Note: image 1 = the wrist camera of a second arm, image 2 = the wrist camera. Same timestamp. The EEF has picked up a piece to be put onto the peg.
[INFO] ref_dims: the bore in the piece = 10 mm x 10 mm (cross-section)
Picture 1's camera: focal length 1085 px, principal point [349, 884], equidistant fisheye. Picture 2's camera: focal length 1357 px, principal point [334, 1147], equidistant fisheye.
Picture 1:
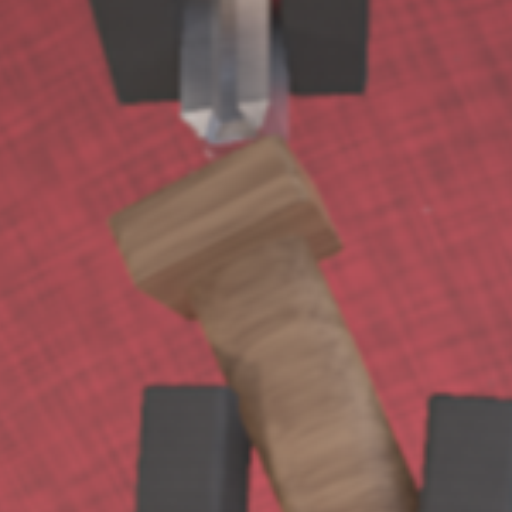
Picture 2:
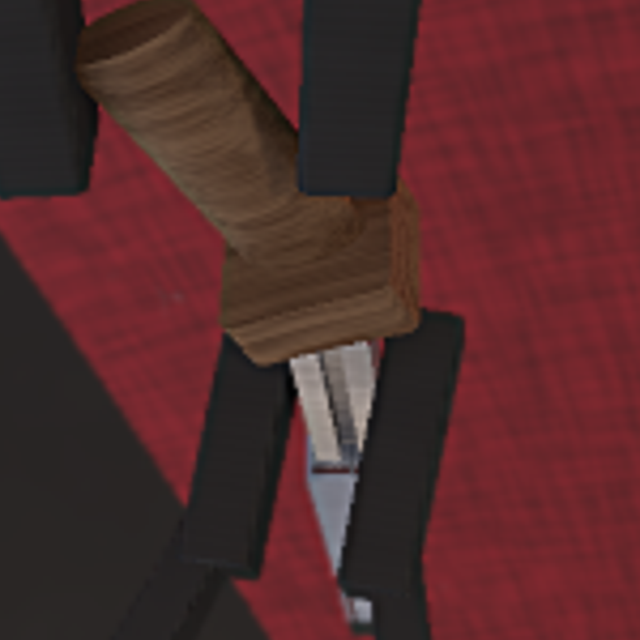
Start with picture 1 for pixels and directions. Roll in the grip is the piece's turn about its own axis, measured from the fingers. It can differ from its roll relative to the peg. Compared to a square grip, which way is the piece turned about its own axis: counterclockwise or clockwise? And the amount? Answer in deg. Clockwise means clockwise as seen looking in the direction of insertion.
0°
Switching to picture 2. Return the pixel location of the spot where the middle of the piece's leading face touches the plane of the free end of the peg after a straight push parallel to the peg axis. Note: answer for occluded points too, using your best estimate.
[343, 314]
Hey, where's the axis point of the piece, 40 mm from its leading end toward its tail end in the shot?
[140, 49]
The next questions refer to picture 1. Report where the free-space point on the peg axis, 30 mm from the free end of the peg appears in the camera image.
[239, 399]
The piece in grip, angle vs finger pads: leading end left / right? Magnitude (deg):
left, 27°
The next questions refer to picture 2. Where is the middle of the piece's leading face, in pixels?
[337, 281]
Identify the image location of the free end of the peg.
[327, 306]
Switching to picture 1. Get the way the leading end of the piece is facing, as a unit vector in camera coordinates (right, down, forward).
[-0.38, -0.90, -0.20]
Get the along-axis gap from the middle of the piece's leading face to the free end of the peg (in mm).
7.6 mm
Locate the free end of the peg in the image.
[236, 143]
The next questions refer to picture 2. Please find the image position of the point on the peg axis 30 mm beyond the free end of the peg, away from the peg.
[296, 161]
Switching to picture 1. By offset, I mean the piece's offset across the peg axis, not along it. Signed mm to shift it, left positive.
-2.1 mm
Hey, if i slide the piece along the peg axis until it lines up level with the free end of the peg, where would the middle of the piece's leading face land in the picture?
[216, 141]
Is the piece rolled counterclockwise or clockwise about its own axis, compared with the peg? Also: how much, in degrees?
counterclockwise, 1°
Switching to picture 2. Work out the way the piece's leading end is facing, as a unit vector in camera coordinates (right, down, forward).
[0.42, 0.02, 0.91]
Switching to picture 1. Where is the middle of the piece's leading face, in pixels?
[216, 201]
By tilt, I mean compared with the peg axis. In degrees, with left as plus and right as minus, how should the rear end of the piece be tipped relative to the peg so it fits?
+21°
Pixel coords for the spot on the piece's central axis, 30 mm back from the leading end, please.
[328, 450]
